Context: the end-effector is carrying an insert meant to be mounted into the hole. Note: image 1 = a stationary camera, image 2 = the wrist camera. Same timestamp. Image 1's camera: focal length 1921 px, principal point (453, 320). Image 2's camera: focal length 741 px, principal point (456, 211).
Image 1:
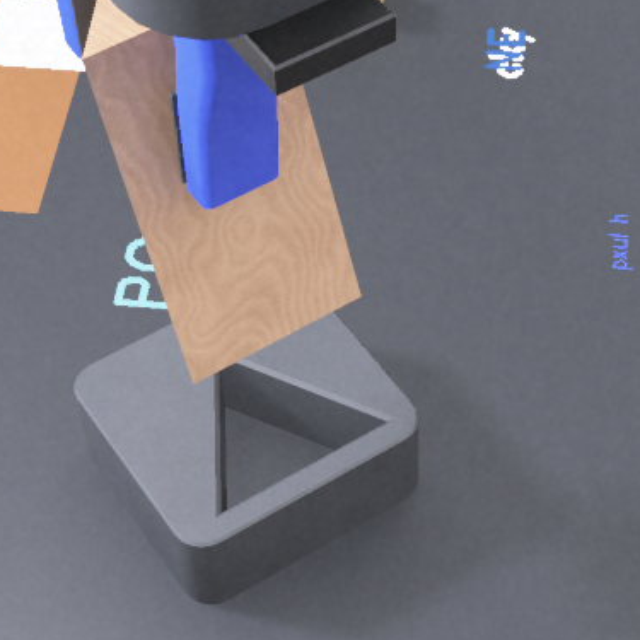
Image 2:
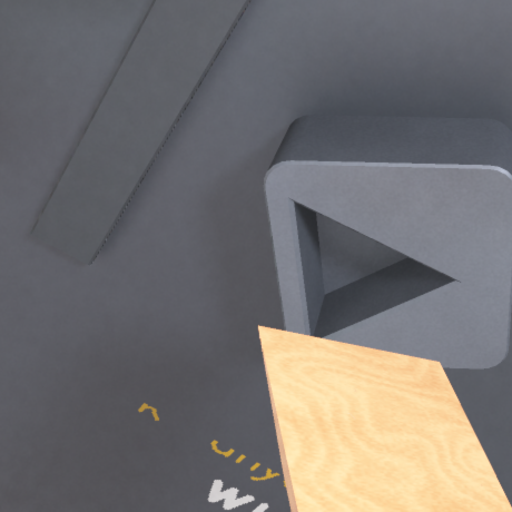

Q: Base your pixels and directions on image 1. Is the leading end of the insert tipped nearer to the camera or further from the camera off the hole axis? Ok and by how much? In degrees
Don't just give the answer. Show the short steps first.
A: If it were straight, the insert would be seen about 39° from end-on
It's seen about 59° from end-on
Its tail end leans 59 - 39 = 20° further from the camera, so its leading end points nearer to the camera
Final answer: Nearer, 20°
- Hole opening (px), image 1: (275, 425)
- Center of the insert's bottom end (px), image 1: (252, 319)
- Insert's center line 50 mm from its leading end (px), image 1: (183, 100)
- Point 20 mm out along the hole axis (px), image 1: (270, 369)
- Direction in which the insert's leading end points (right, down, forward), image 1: [0.20, 0.82, 0.53]
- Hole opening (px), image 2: (353, 280)
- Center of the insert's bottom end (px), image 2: (330, 389)
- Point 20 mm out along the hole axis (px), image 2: (339, 337)
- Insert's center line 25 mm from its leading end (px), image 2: (361, 493)
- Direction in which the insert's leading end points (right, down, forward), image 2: [-0.35, -0.50, 0.79]
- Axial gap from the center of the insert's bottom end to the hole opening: 37.4 mm
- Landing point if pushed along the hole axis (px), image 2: (357, 272)
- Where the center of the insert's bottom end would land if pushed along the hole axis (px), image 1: (263, 427)
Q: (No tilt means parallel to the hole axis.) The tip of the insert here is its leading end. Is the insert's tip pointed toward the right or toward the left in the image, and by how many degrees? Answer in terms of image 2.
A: Toward the left, 21°
